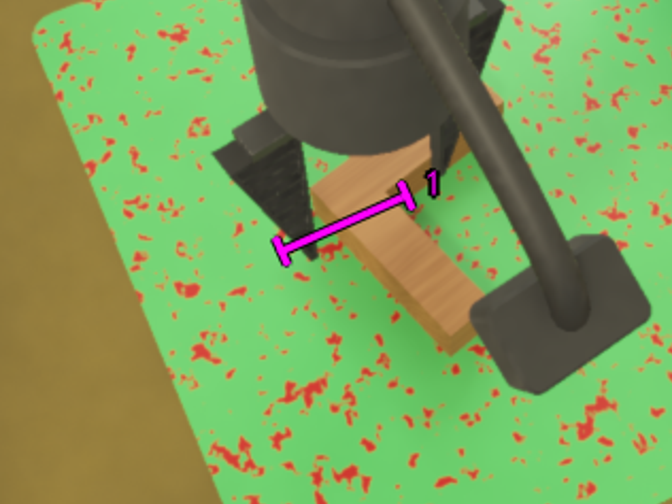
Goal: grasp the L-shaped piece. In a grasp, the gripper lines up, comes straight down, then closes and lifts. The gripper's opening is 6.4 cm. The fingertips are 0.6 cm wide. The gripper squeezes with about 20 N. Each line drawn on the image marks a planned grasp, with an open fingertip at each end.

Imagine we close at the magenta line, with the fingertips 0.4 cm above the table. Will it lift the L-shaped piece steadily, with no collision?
No.
